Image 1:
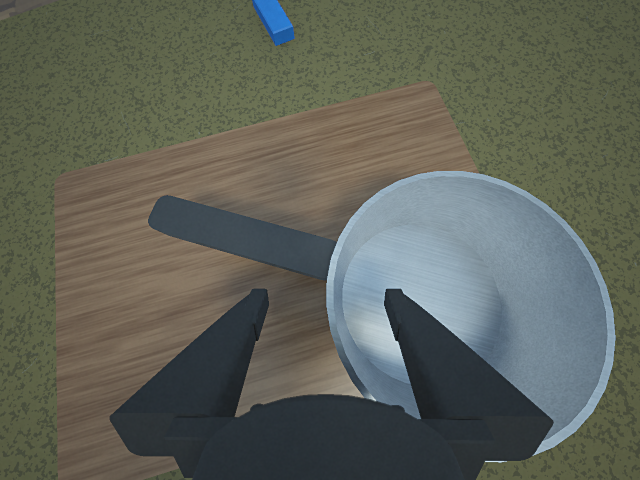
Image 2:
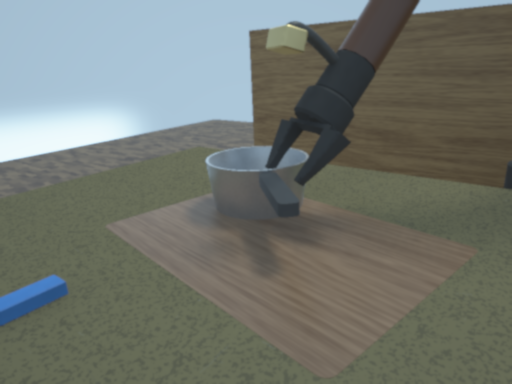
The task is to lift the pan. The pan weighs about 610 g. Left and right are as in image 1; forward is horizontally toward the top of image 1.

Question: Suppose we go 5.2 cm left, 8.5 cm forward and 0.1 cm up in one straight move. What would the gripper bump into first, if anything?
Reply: The pan
